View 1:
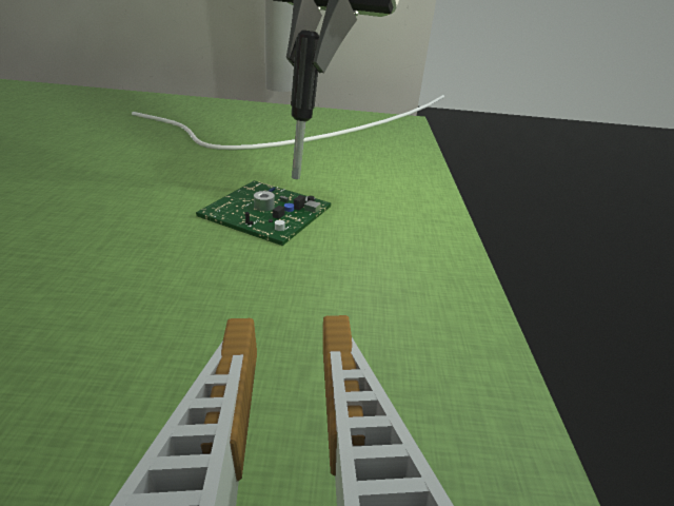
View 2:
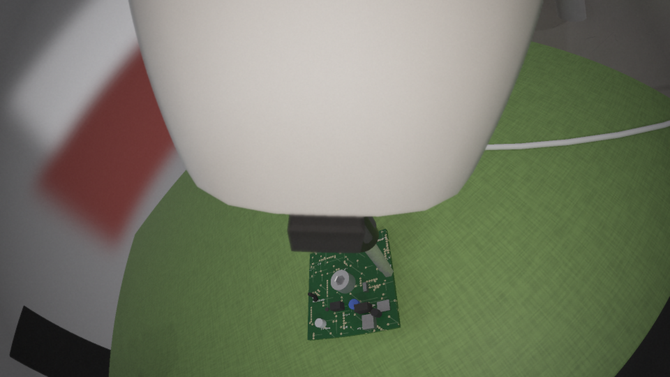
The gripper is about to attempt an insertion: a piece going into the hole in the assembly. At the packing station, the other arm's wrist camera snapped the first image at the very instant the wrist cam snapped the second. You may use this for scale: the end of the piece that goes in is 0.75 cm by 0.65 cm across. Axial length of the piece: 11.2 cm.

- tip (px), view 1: (295, 178)
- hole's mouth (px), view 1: (264, 195)
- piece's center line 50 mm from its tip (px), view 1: (301, 118)
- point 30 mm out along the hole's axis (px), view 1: (263, 158)
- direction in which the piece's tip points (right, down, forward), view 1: [-0.13, 0.89, 0.43]
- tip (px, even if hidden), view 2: (388, 272)
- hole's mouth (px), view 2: (339, 279)
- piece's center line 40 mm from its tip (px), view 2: (369, 246)
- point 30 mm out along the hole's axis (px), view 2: (315, 265)
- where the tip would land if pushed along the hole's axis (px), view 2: (389, 273)
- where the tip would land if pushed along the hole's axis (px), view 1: (295, 180)
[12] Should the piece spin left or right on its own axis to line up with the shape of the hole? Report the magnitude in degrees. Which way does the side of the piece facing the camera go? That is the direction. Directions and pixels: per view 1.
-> right, 1 degree
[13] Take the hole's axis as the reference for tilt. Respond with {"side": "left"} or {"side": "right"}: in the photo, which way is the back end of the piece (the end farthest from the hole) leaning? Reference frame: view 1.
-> {"side": "right"}
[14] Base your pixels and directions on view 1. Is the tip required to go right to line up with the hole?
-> no
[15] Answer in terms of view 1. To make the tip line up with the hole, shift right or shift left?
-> left
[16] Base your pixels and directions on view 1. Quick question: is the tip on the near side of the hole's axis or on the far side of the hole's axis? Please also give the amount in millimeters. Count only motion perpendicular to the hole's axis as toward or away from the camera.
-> far side, 30.0 mm
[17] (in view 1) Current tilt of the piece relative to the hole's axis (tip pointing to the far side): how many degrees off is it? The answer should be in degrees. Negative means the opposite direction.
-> -7
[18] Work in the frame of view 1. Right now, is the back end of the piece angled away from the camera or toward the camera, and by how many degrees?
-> Away from the camera, 7 degrees
